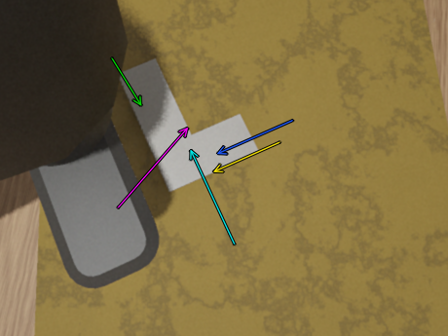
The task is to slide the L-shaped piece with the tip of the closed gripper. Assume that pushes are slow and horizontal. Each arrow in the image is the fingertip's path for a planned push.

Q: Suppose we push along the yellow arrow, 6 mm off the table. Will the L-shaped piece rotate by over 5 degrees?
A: Yes.

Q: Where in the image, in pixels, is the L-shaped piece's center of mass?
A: [179, 130]

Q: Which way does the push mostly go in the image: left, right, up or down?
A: left
